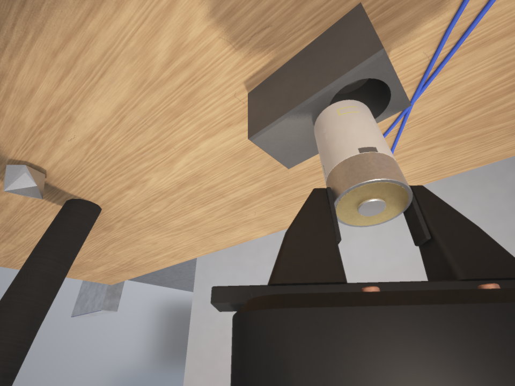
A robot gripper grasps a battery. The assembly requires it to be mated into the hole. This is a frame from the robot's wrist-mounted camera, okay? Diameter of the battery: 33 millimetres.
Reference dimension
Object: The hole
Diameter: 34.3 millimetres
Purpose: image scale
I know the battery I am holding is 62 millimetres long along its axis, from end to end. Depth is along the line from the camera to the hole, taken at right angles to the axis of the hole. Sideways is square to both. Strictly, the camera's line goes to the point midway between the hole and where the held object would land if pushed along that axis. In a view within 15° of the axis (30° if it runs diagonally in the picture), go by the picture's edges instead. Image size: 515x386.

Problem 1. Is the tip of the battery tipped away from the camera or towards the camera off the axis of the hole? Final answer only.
Away

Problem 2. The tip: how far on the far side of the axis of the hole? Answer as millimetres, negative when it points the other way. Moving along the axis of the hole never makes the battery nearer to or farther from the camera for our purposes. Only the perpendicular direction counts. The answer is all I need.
+4

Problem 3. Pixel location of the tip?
[342, 125]

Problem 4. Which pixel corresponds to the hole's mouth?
[358, 105]

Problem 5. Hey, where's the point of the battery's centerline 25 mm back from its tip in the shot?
[352, 152]

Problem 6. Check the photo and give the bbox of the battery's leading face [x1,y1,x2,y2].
[314, 99, 371, 147]

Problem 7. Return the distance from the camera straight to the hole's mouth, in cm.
16.7 cm

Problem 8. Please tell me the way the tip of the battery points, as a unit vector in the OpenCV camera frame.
[0.01, -0.75, 0.66]

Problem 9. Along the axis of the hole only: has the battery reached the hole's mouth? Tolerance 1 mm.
No

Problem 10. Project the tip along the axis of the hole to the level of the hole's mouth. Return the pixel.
[339, 117]

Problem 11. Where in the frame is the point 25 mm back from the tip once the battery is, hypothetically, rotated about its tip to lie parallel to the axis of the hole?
[351, 158]

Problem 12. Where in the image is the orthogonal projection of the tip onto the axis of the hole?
[361, 113]
